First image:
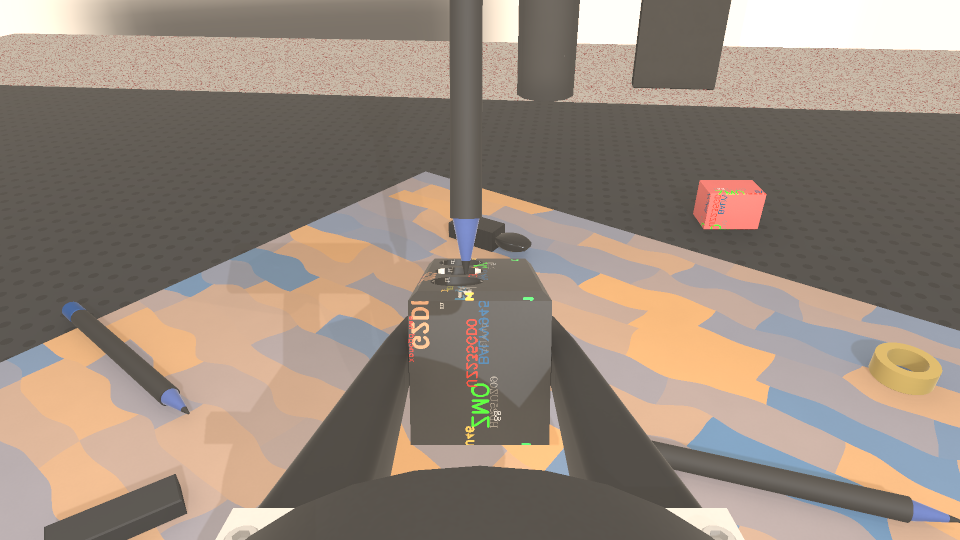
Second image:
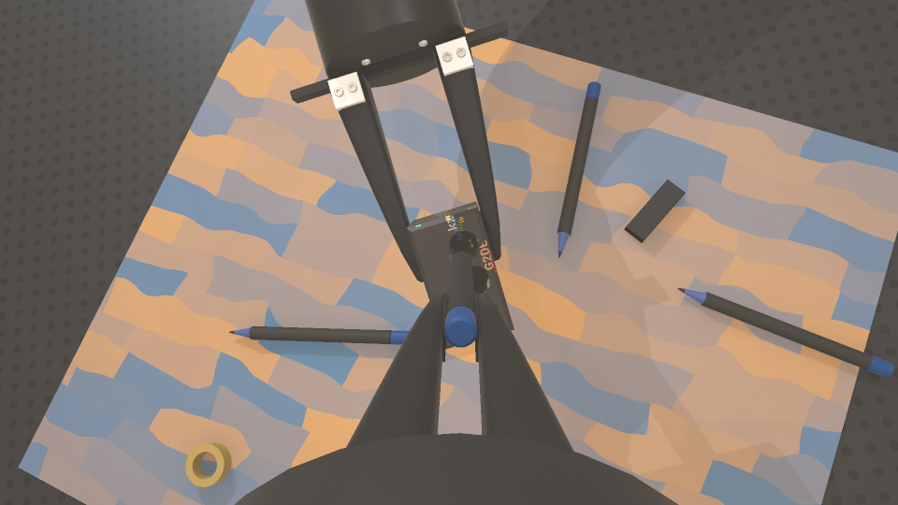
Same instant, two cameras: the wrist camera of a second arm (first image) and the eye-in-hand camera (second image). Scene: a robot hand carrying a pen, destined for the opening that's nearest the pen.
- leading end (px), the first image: (465, 274)
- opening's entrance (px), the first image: (456, 281)
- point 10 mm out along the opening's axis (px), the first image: (456, 249)
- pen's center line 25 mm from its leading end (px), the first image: (465, 194)
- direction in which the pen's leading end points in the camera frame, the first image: [0.00, 0.99, 0.14]
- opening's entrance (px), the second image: (464, 246)
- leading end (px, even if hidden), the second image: (461, 254)
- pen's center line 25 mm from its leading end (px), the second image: (461, 263)
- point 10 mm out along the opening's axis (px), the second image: (464, 248)
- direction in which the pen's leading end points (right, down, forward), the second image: [0.02, -0.17, 0.99]
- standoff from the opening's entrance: 1.5 mm
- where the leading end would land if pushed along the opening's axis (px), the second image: (461, 254)
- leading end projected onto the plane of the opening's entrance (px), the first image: (465, 279)
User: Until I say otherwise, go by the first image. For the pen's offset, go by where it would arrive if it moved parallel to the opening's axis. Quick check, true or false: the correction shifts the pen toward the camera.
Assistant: True
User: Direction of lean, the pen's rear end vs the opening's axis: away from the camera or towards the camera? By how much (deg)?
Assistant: 1° away
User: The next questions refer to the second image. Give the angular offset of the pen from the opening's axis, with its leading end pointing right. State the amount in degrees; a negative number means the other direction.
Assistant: 0
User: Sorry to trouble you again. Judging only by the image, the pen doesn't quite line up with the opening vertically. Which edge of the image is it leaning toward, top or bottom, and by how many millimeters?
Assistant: Bottom, 4.4 mm
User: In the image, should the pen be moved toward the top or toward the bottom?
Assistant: Top
